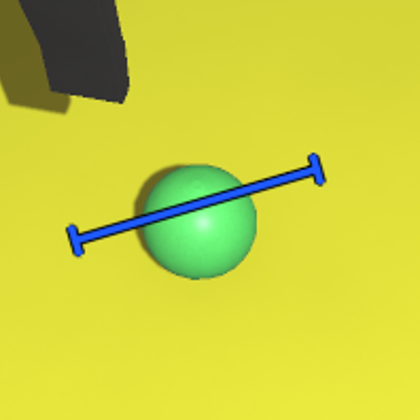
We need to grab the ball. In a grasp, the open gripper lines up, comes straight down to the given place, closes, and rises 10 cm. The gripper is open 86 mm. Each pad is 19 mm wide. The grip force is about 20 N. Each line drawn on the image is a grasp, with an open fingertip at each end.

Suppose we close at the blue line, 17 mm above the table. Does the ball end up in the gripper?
Yes.
